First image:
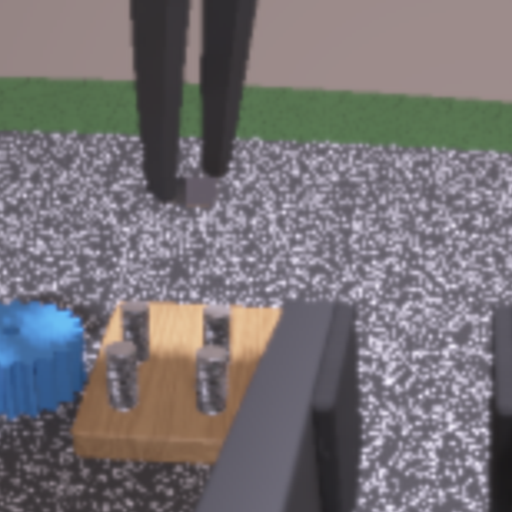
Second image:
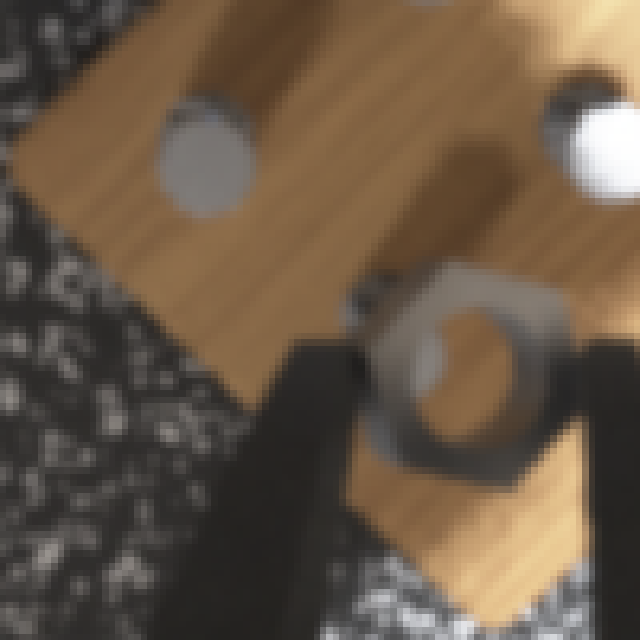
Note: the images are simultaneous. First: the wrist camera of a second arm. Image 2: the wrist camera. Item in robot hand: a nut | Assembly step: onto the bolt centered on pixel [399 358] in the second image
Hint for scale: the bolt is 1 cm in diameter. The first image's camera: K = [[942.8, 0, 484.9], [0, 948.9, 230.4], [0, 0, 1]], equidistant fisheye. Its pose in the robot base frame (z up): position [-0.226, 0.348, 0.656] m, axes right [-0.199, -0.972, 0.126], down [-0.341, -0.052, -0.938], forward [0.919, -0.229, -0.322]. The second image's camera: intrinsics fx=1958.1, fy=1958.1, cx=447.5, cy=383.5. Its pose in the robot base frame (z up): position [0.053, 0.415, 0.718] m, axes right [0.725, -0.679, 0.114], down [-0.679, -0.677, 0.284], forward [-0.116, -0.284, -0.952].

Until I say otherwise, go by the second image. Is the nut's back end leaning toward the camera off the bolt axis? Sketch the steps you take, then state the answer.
Leading end at [448, 370]
10 mm back along its center line: [487, 380]
If it were straight, that would be at [463, 406]
The difference has a component of 14.8 px toward the camera
At about 12.6 px/mm, that's 14.8 / 12.6 = 1.2 mm
Its back end leans asin(1.2 / 10) = 7° that way, so its leading end points away from the camera
Answer: yes
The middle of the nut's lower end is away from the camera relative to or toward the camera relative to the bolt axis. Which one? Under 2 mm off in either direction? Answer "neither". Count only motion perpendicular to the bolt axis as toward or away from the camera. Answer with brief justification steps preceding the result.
The second image: leading end at [448, 370], bolt at [399, 358]
The first image: leading end at [188, 205], bolt at [211, 352]
Let g be the gap along the axis, d the offset away from the second image's camera, and s the offset to the right in the second image
s ≈ 3.8 mm
In the second image it looks 2.1 mm out along the axis: 0.29 g + 0.96 d - 0.03 s = 2.1
In the first image it looks 41.7 mm out along the axis: 0.89 g - 0.21 d + 0.41 s = 41.7
Solving: g = 42.6 mm, d = -10.6 mm
Answer: toward
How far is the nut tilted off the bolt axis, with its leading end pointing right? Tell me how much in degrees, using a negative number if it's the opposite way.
-14
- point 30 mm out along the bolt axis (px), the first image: [212, 258]
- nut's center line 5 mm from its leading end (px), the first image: [189, 188]
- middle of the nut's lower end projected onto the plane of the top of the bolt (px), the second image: [399, 252]
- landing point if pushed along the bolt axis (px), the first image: [186, 339]
